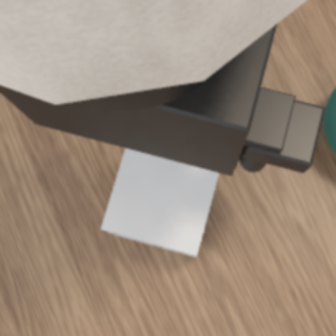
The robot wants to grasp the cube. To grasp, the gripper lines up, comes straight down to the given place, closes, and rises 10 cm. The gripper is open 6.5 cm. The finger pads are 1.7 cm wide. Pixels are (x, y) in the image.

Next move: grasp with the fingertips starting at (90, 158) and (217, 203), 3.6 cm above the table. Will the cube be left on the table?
No.
